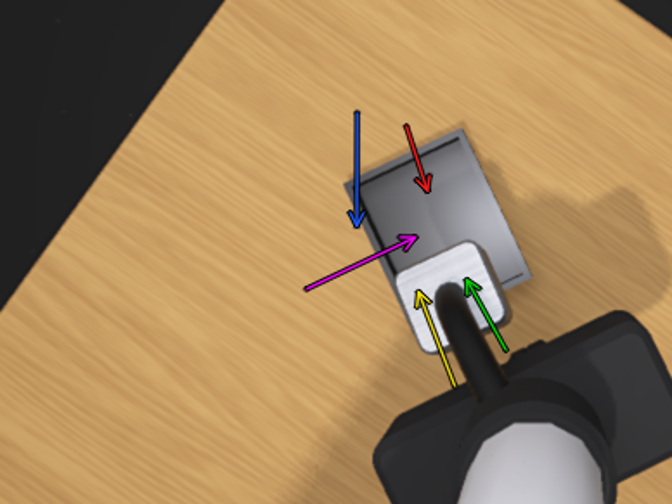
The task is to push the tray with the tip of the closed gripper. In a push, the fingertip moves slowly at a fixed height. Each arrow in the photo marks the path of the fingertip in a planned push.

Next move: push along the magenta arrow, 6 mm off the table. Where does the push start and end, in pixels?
From [306, 289] to [415, 237]

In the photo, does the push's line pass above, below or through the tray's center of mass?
Through it

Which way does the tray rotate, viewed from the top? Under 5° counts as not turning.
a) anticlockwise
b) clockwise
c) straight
c
